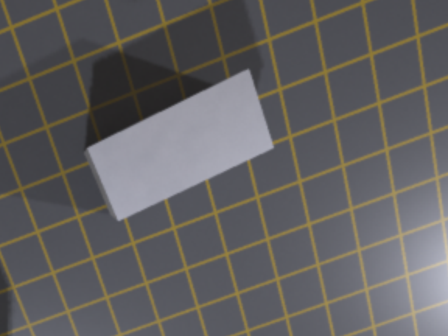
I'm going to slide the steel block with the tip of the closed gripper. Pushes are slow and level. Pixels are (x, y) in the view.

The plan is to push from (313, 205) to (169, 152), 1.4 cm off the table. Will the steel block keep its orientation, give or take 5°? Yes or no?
No
